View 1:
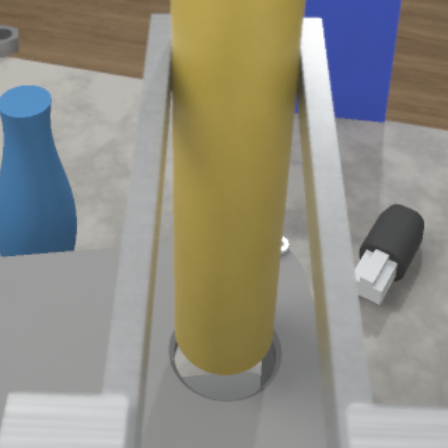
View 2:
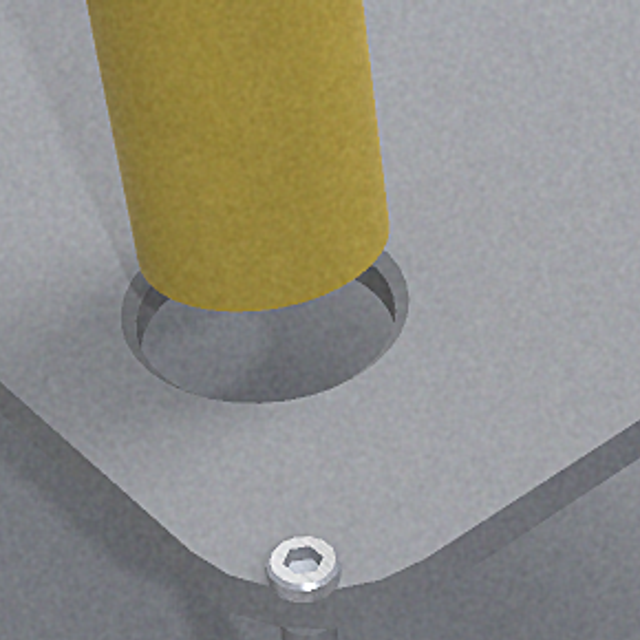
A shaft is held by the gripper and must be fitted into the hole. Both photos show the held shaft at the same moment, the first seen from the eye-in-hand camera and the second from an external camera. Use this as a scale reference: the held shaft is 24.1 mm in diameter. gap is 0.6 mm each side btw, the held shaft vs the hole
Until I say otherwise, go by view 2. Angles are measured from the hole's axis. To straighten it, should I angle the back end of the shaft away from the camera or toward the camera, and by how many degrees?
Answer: Toward the camera, 7 degrees

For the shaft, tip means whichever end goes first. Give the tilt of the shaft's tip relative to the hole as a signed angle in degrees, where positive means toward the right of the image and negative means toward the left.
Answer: +3°
